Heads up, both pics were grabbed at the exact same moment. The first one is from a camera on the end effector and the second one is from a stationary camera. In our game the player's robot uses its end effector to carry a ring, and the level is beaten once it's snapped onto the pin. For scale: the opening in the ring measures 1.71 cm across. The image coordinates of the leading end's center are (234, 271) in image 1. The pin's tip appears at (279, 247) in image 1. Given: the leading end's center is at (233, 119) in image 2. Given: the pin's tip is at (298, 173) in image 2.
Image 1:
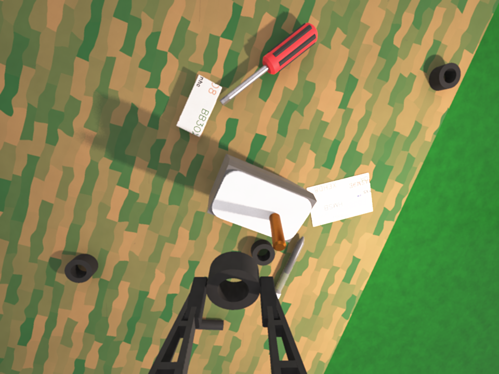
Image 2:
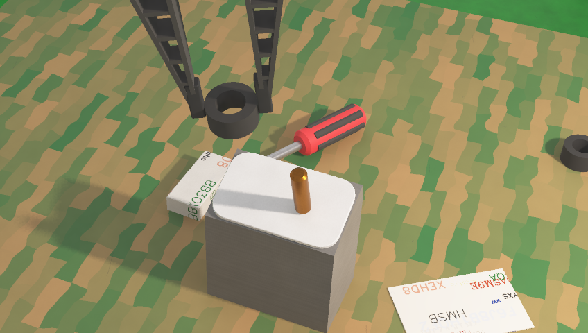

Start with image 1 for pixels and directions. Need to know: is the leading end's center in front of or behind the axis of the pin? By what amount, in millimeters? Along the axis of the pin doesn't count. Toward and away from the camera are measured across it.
in front, 18 mm
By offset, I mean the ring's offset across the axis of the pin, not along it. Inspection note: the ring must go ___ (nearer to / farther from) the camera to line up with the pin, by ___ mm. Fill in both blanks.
Farther from, 18 mm
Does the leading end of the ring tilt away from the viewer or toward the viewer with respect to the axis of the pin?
away
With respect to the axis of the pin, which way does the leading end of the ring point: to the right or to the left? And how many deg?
left, 1 degree
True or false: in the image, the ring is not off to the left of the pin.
False
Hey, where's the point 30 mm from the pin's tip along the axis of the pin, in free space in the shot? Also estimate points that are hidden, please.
(285, 278)
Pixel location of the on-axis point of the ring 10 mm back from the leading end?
(233, 283)
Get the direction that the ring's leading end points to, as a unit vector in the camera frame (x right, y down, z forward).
[-0.02, -0.39, 0.92]
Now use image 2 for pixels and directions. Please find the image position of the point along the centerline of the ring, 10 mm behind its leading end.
(231, 107)
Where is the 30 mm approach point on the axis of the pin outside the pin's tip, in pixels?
(294, 145)
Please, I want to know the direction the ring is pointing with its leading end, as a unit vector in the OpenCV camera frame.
[0.07, 0.59, 0.81]
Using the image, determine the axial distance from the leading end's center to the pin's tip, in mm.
38 mm
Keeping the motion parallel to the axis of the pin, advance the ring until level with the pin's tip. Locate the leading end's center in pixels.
(242, 155)
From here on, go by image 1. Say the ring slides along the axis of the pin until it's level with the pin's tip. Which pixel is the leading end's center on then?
(236, 231)
